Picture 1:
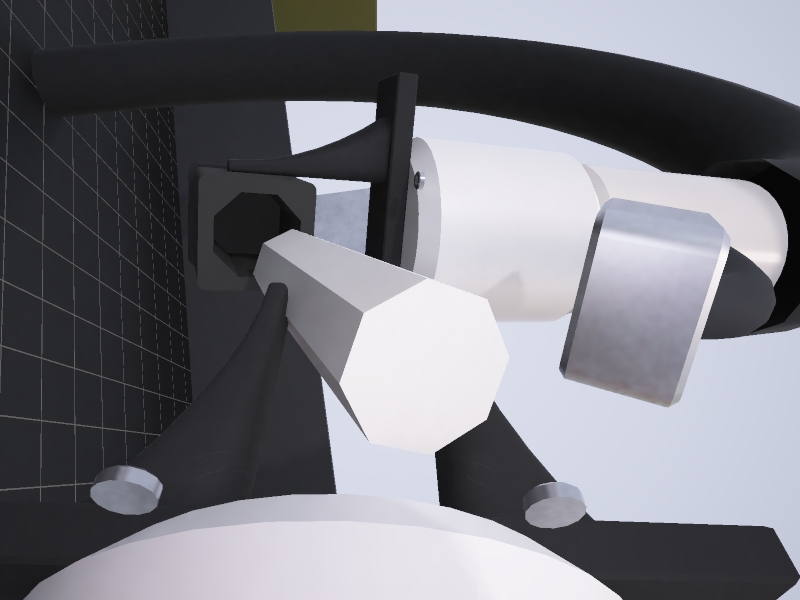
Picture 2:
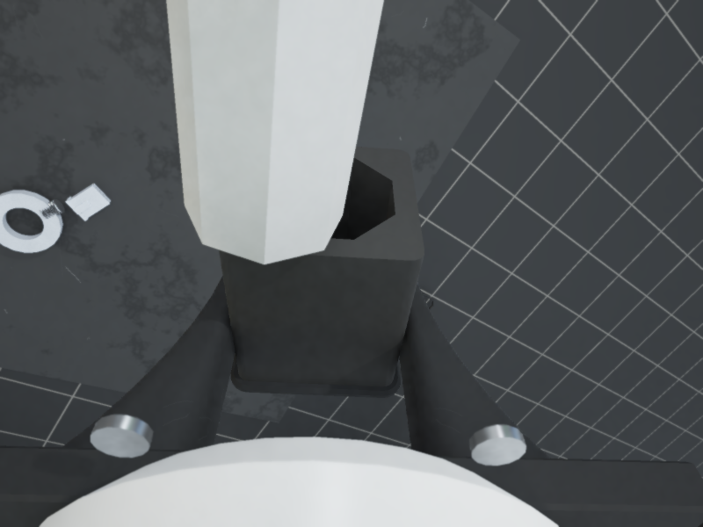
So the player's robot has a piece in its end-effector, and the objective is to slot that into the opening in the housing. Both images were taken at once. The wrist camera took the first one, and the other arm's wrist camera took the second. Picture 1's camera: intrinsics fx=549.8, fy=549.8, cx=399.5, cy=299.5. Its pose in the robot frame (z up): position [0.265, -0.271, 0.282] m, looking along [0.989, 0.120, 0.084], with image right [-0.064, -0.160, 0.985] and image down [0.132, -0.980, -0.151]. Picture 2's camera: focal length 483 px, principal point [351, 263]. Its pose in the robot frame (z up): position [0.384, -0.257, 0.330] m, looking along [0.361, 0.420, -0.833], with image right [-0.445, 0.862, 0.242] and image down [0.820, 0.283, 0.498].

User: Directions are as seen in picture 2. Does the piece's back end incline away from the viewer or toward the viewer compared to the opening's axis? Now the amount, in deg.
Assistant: Away, 1 degree
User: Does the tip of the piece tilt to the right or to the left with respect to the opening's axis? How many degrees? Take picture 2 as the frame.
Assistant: Left, 5 degrees
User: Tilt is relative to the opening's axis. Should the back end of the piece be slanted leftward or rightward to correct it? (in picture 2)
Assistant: It should be slanted leftward.
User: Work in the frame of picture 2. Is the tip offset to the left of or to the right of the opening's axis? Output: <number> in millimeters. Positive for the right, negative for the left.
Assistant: -8.7
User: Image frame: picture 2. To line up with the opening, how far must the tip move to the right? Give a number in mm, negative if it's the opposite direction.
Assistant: 8.7
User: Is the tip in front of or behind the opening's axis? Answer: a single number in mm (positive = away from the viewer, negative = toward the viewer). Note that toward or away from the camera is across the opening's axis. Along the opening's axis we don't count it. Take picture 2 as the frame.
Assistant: -8.6
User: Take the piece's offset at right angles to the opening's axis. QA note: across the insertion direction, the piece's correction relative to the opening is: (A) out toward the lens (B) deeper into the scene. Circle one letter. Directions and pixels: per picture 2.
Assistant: B
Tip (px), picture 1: [295, 270]
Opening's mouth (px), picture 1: [258, 236]
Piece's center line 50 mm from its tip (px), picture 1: [346, 308]
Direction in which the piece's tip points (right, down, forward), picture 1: [-0.35, -0.18, 0.92]
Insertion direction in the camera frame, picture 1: [-0.37, -0.27, 0.89]
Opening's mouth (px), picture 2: [325, 192]
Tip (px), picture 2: [265, 210]
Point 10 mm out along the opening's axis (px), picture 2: [328, 135]
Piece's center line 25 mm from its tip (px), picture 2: [276, 17]
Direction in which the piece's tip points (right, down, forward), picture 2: [-0.16, 0.72, 0.68]
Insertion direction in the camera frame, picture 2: [-0.07, 0.71, 0.70]
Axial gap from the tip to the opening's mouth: 3.2 mm
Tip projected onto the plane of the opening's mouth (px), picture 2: [267, 228]
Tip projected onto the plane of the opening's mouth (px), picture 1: [292, 267]
